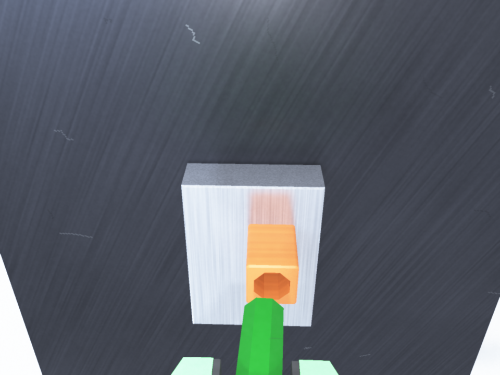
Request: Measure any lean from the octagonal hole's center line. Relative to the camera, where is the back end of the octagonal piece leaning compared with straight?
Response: Toward the camera
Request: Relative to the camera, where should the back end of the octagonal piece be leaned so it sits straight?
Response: Away from the camera
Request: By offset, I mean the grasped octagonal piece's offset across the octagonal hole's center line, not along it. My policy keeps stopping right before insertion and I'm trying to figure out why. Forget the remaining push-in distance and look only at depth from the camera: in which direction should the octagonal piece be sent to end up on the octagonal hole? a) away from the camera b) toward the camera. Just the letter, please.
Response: a
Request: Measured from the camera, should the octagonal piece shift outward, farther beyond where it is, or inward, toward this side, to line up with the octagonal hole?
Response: Outward
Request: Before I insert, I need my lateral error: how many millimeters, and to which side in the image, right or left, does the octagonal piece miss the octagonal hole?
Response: 1.6 mm, left
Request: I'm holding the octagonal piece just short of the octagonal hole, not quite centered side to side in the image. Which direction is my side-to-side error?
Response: Leftward.
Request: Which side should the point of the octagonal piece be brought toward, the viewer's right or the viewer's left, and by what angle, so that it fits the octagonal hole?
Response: The viewer's left, 3°
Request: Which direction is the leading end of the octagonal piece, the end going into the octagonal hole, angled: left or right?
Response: right
